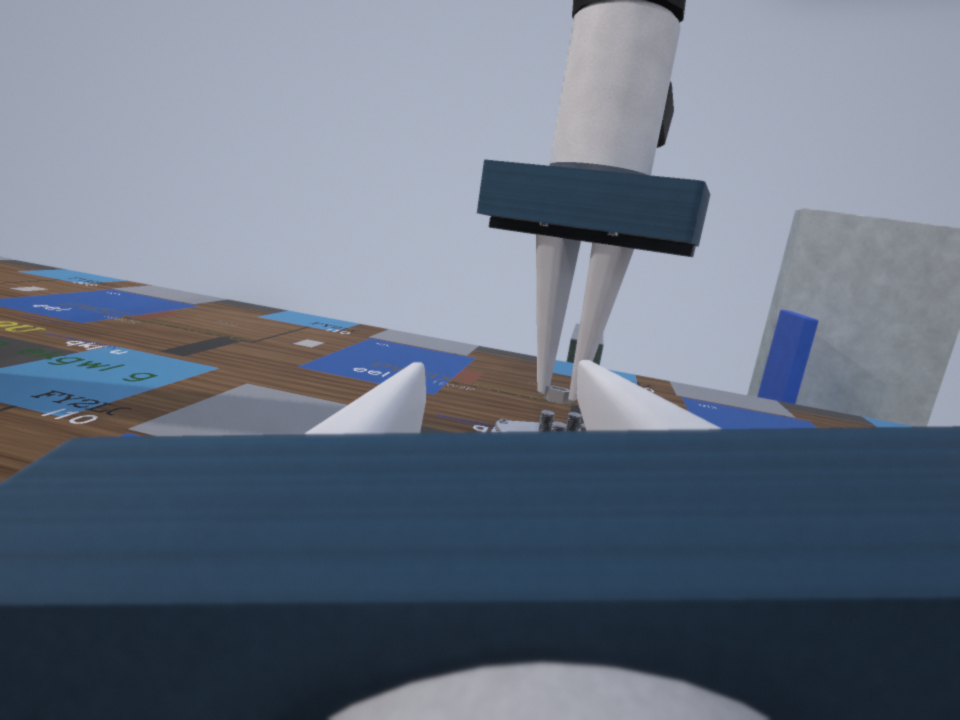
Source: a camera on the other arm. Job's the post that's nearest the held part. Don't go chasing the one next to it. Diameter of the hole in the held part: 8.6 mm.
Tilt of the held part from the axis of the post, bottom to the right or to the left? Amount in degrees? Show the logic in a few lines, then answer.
Bottom at (556, 400)
10 mm back along its center line: (560, 383)
If it were straight, that would be at (559, 383)
The difference has a component of 0.7 px to the right
At about 1.87 px/mm, that's 0.7 / 1.87 = 0.4 mm
Its back end leans asin(0.4 / 10) = 2° that way, so its bottom points to the left
=> 2 degrees left

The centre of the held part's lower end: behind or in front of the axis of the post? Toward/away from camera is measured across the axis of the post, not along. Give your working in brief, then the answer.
Bottom at (556, 400), post at (559, 423)
Gap along the axis ≈ 11.3 mm
Pushed straight on, it lands at (553, 420)
Its miss has a component of 2.3 px away from the viewer
Scale that way ≈ 0.56 px/mm
Offset = 2.3 / 0.56 = 4.1 mm
=> behind

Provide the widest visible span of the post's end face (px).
14

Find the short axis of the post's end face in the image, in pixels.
4

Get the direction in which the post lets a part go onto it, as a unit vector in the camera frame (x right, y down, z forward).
[-0.14, 0.96, 0.22]
